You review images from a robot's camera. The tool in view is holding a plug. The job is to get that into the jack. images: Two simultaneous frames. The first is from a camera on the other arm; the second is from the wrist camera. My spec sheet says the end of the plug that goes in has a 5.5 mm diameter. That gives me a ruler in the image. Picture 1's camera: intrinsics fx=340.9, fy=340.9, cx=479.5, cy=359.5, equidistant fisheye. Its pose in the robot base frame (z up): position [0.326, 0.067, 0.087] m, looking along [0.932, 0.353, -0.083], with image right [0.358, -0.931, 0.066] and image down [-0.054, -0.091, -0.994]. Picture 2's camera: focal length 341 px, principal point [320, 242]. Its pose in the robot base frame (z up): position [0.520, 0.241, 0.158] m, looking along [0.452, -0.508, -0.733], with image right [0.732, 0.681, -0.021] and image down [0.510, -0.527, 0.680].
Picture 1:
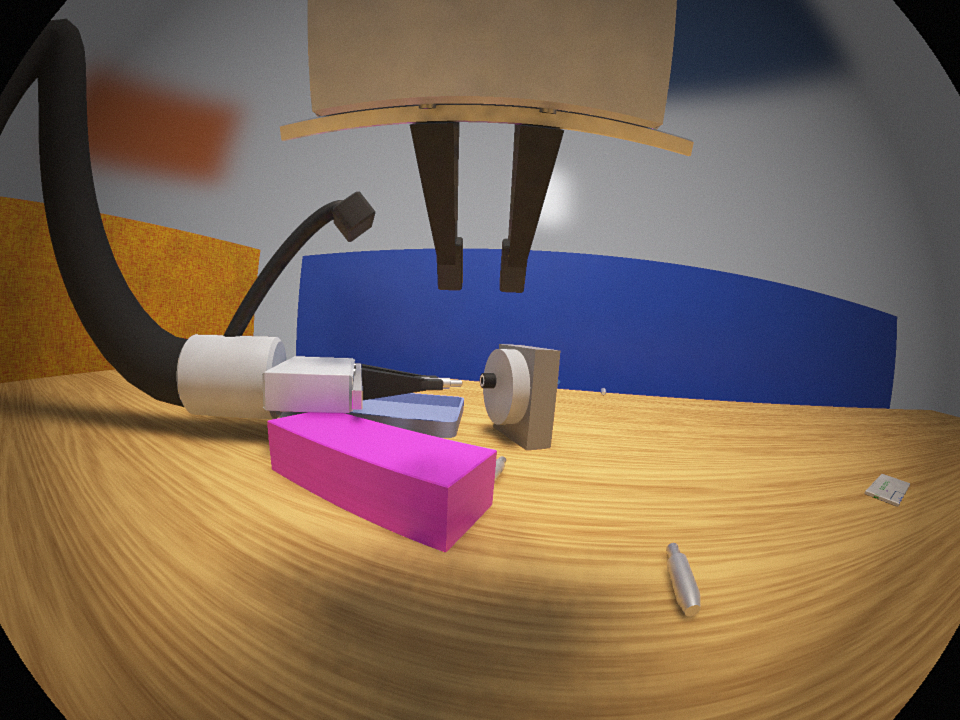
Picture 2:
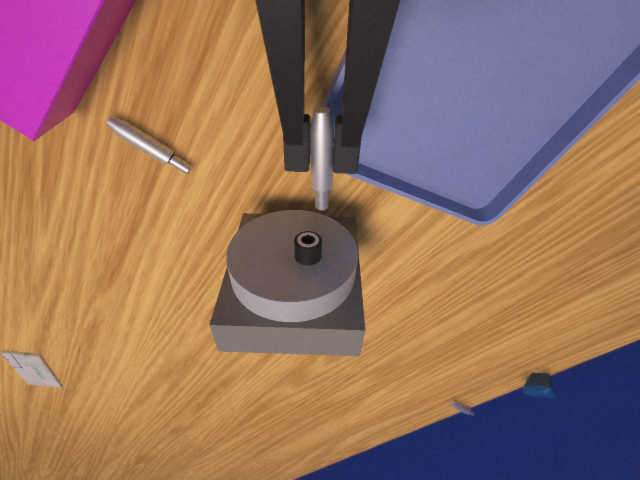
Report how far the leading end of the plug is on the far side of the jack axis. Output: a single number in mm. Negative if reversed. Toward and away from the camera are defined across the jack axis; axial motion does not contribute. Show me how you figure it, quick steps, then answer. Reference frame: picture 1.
Picture 1: tip at [461, 383], jack at [482, 380]
Picture 2: tip at [321, 207], jack at [308, 239]
Let g be the gap along the axis, d the offset away from picture 1's camera, and s the offset downward in picture 1
s ≈ 2.6 mm
In picture 1 it looks 16.4 mm out along the axis: 0.93 g + 0.36 d = 16.4
In picture 2 it looks 5.7 mm across the axis (right is positive): 0.99 d - 0.12 s = 5.7
Solving: g = 15.3 mm, d = 6.1 mm
Final answer: +6.1
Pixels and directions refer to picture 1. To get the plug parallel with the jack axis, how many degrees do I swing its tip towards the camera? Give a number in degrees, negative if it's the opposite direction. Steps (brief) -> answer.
If it were straight, the plug would be seen about 72° from end-on
It's seen about 70° from end-on
Its back end leans 72 - 70 = 2° nearer to the camera, so its tip points further from the camera
Final answer: +2
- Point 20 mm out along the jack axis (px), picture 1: [458, 380]
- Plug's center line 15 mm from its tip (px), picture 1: [444, 383]
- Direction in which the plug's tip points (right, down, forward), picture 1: [0.92, 0.04, 0.38]
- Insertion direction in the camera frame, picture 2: [-0.03, 0.73, 0.68]
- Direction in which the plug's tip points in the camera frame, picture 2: [0.01, 0.73, 0.68]
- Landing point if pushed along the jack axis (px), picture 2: [320, 234]
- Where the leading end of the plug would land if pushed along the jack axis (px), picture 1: [479, 383]
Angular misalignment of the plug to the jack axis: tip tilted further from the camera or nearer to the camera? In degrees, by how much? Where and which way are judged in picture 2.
0°
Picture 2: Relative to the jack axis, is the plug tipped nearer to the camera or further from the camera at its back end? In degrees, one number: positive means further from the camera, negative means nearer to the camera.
0
